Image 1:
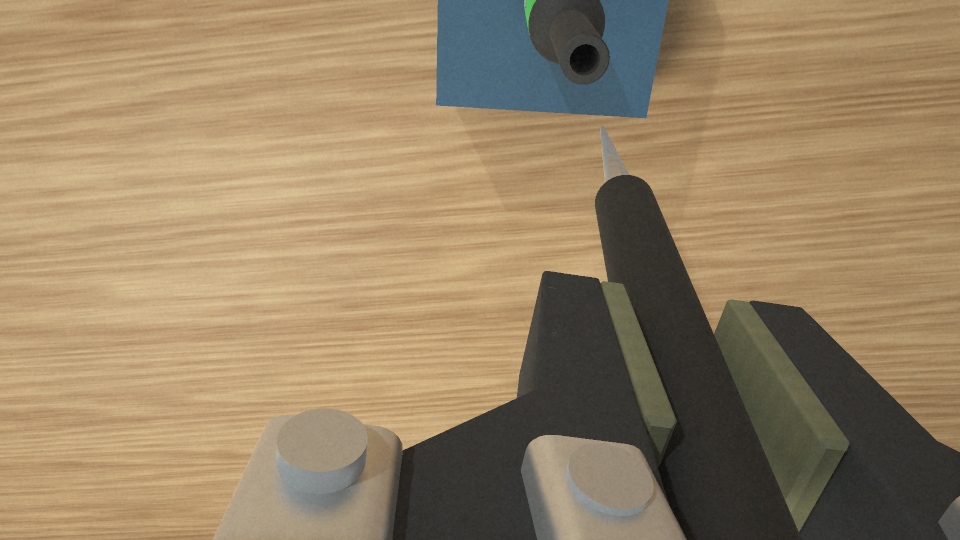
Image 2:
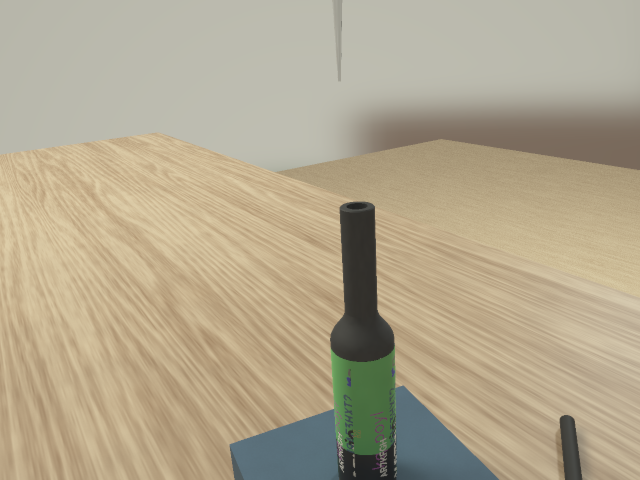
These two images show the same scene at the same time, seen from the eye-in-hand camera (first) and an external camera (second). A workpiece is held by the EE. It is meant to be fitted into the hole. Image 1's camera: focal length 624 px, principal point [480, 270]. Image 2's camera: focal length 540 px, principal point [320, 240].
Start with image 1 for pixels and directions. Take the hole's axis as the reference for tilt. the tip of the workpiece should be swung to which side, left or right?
left
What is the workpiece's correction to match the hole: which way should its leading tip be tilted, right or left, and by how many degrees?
Left, 4 degrees
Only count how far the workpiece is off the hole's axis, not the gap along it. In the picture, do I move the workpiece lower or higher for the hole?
Move it higher in the picture.
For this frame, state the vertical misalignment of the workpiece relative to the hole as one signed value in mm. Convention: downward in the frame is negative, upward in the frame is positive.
-4.9 mm
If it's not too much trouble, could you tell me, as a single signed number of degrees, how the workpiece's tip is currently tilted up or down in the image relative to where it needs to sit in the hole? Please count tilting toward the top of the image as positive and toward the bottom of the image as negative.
-3°
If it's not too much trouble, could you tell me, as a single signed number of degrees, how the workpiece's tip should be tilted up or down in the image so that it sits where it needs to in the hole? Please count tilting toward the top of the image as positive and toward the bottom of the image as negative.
+3°
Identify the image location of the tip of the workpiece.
[602, 128]
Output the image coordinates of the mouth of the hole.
[584, 59]
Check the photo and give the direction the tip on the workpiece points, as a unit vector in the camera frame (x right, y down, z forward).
[0.10, -0.45, 0.89]
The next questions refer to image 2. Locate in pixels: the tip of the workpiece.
[339, 81]
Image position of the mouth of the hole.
[357, 206]
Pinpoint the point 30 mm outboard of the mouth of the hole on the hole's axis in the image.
[354, 132]
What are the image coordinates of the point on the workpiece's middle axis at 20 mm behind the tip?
[337, 24]
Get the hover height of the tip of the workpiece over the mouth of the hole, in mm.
49.4 mm
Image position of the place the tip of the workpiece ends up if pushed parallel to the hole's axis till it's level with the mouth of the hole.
[345, 207]
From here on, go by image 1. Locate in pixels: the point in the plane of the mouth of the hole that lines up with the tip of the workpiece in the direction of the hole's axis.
[579, 76]
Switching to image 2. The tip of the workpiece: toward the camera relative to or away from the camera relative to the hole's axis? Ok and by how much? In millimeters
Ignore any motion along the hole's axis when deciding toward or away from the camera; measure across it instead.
toward, 1.4 mm
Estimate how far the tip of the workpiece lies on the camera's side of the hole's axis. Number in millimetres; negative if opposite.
1.4
